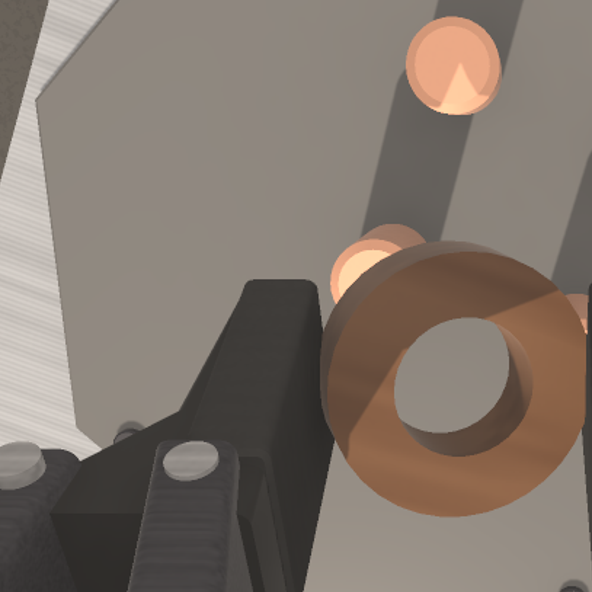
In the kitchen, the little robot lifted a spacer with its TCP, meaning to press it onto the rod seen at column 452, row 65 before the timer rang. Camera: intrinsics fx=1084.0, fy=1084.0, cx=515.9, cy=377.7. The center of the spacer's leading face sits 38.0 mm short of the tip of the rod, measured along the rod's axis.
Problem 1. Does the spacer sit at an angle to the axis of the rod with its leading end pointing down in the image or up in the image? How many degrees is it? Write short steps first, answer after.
Leading end at [445, 368]
10 mm back along its center line: [467, 390]
If it were straight, that would be at [439, 389]
The difference has a component of 2.7 px down in the image
At about 8.89 px/mm, that's 2.7 / 8.89 = 0.3 mm
Its rear end leans asin(0.3 / 10) = 2° that way, so its leading end points up in the image
=> Up, 2°
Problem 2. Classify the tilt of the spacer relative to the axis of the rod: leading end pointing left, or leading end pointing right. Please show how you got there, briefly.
Leading end at [445, 368]
10 mm back along its center line: [467, 390]
If it were straight, that would be at [439, 389]
The difference has a component of 27.9 px right
At about 9.16 px/mm, that's 27.9 / 9.16 = 3.0 mm
Its rear end leans asin(3.0 / 10) = 17° that way, so its leading end points left
=> Left
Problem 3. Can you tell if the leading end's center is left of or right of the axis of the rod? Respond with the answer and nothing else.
Right
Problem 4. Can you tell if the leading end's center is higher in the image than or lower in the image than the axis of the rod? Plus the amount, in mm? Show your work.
Leading end at [445, 368], rod at [452, 65]
Gap along the axis ≈ 38.0 mm
Pushed straight on, it lands at [461, 312]
Its miss has a component of 247.3 px down in the image
Scale that way ≈ 6.84 px/mm
Offset = 247.3 / 6.84 = 36.2 mm
=> Lower, 36.2 mm
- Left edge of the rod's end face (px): [414, 65]
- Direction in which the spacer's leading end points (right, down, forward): [-0.31, -0.25, 0.92]
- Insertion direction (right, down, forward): [0.00, -0.23, 0.97]
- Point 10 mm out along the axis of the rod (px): [448, 61]
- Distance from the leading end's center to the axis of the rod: 36.2 mm
